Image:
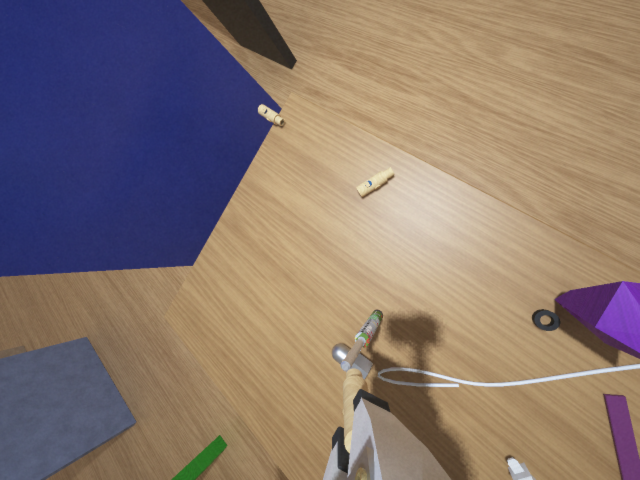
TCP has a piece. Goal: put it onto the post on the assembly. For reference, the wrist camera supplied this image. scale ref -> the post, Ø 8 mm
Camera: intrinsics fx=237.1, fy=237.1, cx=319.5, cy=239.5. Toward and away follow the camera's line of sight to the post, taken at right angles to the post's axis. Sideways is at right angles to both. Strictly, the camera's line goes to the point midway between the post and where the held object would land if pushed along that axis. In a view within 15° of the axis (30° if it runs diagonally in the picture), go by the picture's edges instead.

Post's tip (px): (344, 367)
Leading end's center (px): (354, 375)
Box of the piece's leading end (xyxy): [345, 368, 362, 383]
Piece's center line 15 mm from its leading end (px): (355, 390)
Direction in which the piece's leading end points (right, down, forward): [0.07, -0.09, 0.99]
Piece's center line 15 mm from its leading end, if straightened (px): (348, 386)
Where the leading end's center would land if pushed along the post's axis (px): (354, 374)
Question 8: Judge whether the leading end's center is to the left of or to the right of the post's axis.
Right
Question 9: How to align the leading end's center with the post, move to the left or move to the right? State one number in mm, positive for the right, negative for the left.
-8.7
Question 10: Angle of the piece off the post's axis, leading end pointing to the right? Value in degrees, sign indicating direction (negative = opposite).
-20
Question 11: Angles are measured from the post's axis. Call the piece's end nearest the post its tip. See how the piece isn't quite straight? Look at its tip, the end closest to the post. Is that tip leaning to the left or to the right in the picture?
Left
